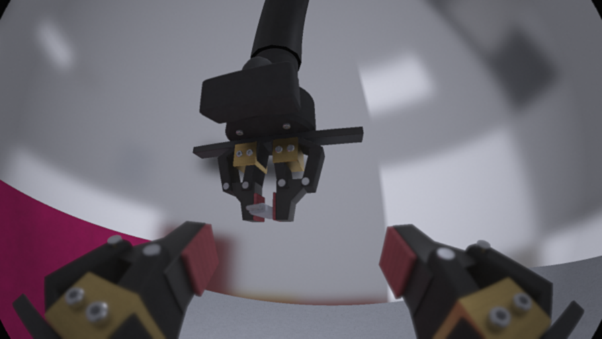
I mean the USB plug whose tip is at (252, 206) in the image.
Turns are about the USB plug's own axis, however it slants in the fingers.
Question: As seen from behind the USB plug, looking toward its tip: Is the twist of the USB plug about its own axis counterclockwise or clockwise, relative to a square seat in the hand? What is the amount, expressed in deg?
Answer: Clockwise, 7 degrees
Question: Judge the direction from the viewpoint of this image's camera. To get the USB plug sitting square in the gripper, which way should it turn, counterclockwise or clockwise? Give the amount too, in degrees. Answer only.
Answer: Clockwise, 7 degrees
